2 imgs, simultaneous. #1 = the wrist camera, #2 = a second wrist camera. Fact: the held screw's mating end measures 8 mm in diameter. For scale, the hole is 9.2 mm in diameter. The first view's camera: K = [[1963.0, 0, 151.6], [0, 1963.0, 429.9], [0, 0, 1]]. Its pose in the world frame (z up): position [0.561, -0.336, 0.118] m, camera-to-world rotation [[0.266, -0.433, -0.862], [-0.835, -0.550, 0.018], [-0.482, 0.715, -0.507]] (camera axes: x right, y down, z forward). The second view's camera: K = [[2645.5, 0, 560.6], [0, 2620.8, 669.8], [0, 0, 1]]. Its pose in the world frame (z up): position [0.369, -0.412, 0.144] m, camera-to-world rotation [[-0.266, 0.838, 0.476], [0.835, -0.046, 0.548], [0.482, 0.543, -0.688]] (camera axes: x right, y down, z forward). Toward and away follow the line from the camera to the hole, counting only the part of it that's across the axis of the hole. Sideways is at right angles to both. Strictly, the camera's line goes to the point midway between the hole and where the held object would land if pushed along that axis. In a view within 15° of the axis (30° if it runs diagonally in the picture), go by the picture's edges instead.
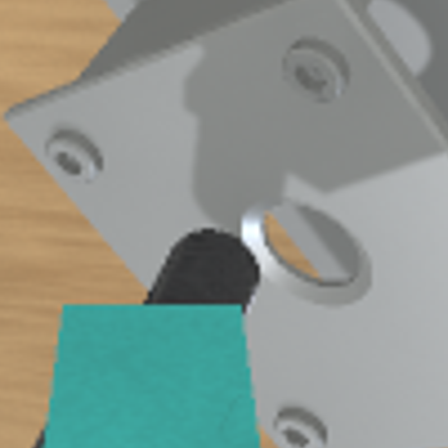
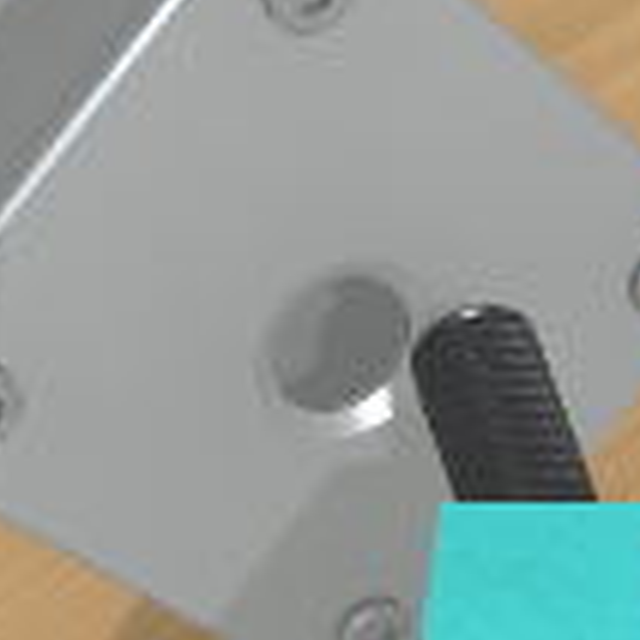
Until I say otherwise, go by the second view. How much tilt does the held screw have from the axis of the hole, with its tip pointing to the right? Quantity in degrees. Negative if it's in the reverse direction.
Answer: 19
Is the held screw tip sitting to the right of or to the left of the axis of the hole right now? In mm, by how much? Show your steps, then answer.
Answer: Tip at (471, 348), hole at (347, 351)
Gap along the axis ≈ 4.5 mm
Pushed straight in, it lands at (438, 315)
Its miss has a component of 90.1 px to the right
Scale that way ≈ 16.64 px/mm
Offset = 90.1 / 16.64 = 5.4 mm
Final answer: 5.4 mm right
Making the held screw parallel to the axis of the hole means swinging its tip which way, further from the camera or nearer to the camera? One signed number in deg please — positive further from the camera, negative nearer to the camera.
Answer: 7
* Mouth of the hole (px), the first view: (306, 252)
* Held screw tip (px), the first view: (215, 267)
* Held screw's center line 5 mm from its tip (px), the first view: (200, 300)
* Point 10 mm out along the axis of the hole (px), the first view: (250, 336)
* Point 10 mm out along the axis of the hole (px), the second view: (422, 431)
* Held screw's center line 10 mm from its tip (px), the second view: (517, 474)
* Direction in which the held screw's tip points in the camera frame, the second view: [-0.28, -0.79, 0.55]
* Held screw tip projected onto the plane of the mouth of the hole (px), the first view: (240, 232)
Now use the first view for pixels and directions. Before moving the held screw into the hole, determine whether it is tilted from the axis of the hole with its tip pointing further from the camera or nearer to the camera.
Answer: Further
